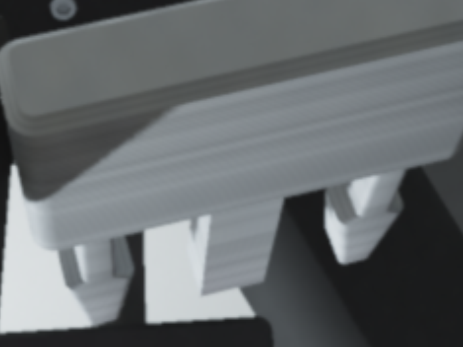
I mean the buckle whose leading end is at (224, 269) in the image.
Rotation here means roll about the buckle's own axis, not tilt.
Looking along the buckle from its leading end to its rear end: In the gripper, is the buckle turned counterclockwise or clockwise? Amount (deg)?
clockwise, 15.2°
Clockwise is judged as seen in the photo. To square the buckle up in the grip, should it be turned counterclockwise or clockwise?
clockwise
